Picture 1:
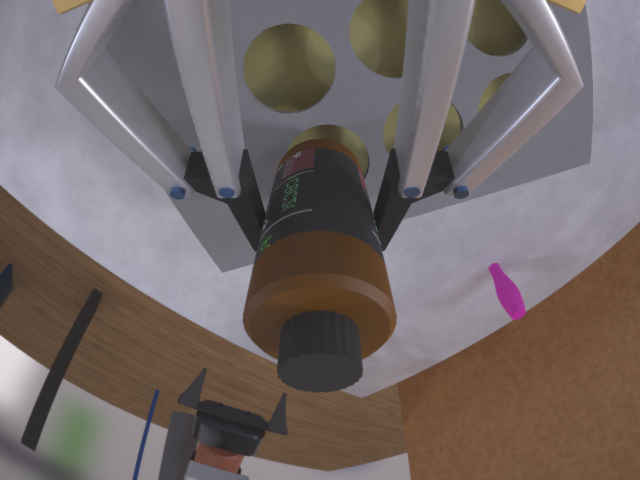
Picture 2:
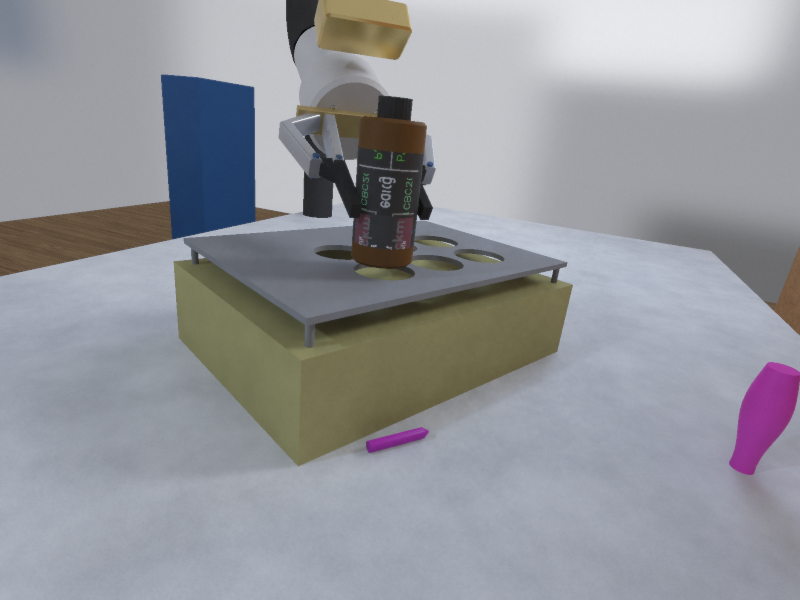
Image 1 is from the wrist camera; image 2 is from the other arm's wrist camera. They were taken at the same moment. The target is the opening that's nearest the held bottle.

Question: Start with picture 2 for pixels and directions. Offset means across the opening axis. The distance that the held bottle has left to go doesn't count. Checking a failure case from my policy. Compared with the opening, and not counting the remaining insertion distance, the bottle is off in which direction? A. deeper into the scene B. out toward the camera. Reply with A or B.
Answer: B
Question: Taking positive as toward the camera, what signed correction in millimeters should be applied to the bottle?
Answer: -4.3 mm
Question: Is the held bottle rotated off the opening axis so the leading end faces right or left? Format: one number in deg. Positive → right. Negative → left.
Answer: 0
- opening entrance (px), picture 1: (327, 164)
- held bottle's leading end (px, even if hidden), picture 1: (319, 177)
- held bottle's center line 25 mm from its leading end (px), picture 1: (319, 204)
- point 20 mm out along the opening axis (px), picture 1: (328, 183)
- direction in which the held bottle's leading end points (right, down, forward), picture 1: [-0.01, -0.61, 0.80]
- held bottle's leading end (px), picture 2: (381, 260)
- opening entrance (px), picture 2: (384, 270)
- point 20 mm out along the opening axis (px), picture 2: (387, 241)
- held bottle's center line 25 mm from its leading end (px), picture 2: (384, 223)
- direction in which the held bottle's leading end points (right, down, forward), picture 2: [-0.10, 0.93, 0.34]
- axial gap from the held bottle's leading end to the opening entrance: 7.9 mm
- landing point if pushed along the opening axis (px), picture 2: (380, 272)
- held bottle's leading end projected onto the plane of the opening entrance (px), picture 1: (319, 170)
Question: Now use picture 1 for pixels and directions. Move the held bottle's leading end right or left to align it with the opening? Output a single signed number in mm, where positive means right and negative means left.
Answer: +4.1
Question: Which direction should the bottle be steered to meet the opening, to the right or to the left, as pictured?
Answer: It should be steered to the right.
